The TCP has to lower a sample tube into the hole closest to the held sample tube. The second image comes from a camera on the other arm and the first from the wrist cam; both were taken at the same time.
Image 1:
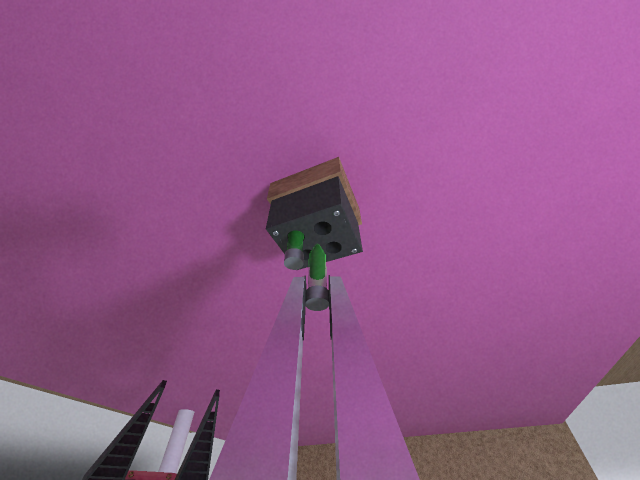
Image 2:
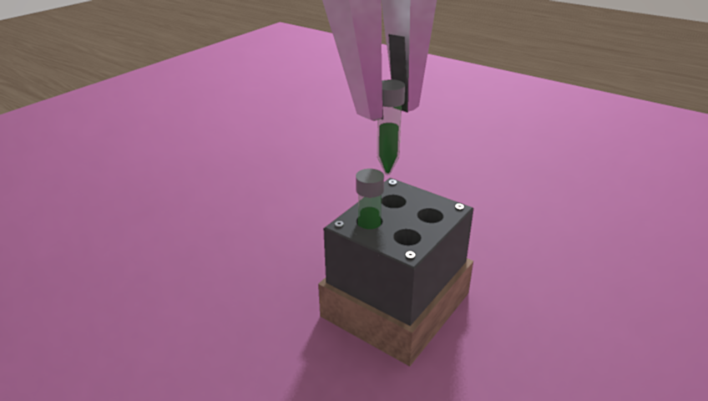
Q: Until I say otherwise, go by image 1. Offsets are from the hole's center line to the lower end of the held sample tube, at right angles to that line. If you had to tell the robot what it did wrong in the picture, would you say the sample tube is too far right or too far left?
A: I'd say it's too far left.

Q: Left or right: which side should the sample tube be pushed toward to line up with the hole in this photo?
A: right
